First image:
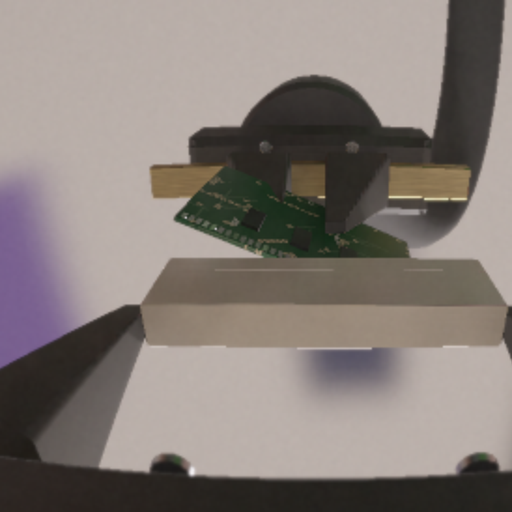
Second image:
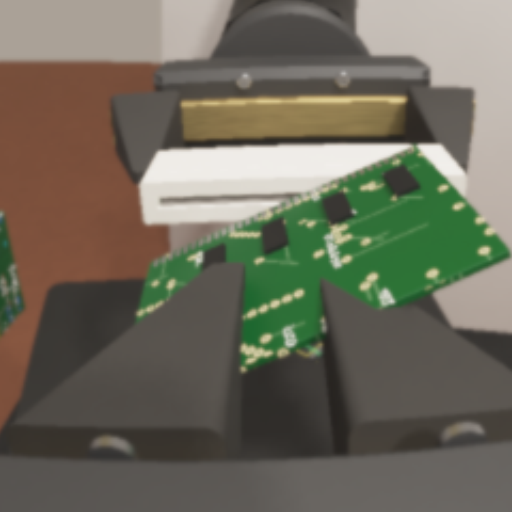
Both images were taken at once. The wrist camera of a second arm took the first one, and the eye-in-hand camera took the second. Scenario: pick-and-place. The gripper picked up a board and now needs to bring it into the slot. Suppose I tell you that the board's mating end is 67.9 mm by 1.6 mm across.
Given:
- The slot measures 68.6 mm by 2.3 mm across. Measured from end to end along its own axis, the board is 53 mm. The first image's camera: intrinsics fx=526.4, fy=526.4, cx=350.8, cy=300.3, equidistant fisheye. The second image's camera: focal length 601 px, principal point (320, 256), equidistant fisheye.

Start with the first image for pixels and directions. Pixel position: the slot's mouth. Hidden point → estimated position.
(324, 277)
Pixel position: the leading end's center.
(300, 269)
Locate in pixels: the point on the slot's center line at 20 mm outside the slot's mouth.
(324, 246)
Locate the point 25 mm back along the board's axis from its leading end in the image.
(309, 234)
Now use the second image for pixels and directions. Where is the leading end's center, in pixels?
(280, 206)
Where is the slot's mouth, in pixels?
(305, 197)
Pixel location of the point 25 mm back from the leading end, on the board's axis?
(290, 256)
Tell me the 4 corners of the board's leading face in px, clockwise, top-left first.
(155, 259), (410, 146), (412, 152), (158, 264)
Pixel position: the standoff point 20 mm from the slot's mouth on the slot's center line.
(310, 235)
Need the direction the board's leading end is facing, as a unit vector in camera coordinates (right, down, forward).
[-0.13, -0.46, 0.88]
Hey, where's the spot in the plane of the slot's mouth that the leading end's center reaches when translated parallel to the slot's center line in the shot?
(280, 202)
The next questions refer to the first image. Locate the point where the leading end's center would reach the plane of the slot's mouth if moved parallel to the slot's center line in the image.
(300, 272)
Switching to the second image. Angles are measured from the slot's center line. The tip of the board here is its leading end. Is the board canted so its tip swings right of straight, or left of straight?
Left
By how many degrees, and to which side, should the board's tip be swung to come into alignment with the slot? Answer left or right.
3.1 degrees, right
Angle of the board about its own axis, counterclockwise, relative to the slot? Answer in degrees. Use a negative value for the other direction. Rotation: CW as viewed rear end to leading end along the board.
22.8
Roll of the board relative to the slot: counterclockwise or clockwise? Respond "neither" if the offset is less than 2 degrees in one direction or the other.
counterclockwise
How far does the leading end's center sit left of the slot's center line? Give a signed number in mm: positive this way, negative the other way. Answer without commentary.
5.8
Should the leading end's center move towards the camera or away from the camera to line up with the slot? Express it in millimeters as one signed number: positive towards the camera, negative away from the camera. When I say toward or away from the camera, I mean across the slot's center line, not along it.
0.7
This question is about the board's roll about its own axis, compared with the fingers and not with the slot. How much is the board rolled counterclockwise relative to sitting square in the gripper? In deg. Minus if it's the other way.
22.8
